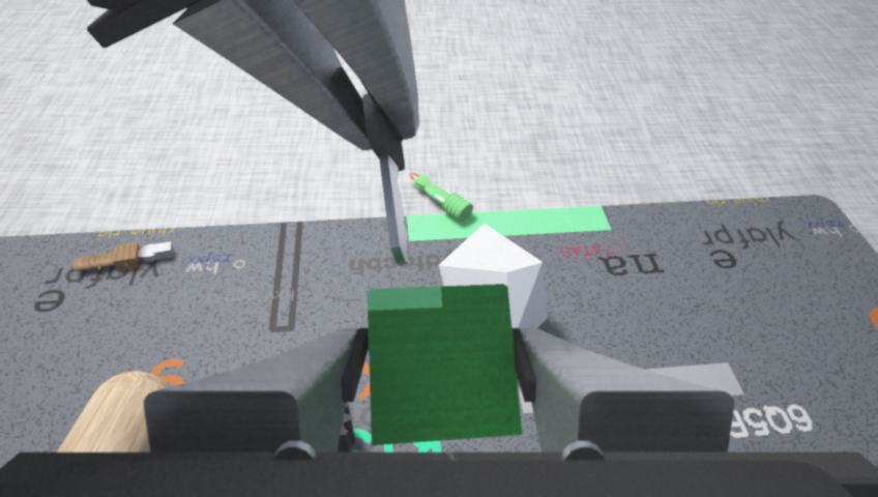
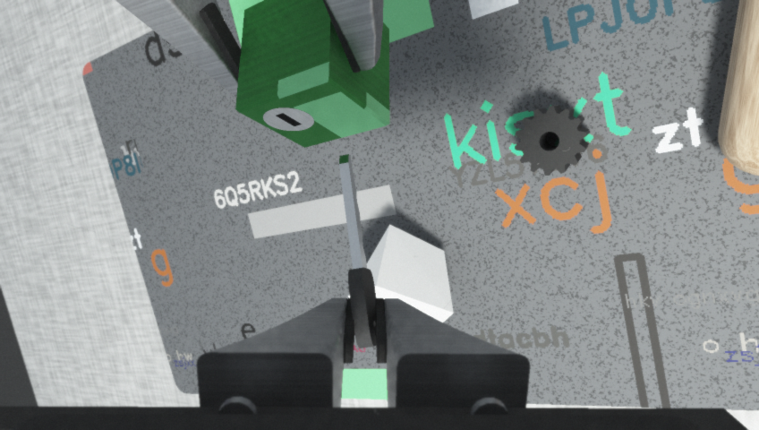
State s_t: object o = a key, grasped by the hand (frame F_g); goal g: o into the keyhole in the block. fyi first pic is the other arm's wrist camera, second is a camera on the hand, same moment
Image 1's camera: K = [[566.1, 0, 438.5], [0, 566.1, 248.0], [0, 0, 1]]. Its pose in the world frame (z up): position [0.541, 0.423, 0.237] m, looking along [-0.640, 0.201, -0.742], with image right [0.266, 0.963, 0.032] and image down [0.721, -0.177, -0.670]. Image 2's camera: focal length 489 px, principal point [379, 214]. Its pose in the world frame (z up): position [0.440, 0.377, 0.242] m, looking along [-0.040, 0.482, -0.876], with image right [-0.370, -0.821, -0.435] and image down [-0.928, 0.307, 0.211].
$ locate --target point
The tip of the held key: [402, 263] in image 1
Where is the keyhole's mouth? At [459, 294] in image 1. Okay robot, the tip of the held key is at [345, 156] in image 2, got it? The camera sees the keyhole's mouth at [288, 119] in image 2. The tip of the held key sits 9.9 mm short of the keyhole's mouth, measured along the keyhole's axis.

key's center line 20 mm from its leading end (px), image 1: [392, 193]
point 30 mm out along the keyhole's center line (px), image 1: [450, 173]
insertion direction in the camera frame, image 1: [0.06, 0.96, -0.27]
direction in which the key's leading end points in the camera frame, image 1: [0.15, 0.90, -0.40]
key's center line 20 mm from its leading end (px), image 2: [355, 230]
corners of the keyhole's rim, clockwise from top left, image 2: [275, 115], [282, 112], [302, 124], [294, 126]
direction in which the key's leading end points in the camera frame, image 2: [-0.14, -0.97, 0.18]
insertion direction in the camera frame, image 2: [0.00, -0.96, 0.27]
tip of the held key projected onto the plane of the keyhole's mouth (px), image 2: [345, 121]
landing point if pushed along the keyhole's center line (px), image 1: [404, 303]
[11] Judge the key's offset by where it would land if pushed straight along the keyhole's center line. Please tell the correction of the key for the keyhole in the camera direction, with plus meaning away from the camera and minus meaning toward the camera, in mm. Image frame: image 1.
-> -7.3 mm
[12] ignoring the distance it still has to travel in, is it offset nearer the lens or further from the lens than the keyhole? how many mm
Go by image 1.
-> further from the lens, 7.3 mm
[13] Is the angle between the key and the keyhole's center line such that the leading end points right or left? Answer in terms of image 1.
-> right
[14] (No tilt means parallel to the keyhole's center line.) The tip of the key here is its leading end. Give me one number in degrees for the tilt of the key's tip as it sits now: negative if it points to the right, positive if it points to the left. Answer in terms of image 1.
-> -5.0°
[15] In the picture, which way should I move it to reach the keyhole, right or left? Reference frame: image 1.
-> right
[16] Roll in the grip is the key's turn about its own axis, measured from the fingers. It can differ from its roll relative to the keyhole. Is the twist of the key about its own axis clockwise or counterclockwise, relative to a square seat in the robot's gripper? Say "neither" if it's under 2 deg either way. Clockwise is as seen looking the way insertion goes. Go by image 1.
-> counterclockwise
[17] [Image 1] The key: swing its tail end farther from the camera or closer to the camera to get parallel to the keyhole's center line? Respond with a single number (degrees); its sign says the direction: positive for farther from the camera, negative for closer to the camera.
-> -8.3
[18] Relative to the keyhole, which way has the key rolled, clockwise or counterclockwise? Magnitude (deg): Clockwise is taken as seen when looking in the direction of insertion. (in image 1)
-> 23.2 deg clockwise
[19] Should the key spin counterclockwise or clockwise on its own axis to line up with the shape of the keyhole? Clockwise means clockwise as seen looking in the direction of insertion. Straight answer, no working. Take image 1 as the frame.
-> counterclockwise
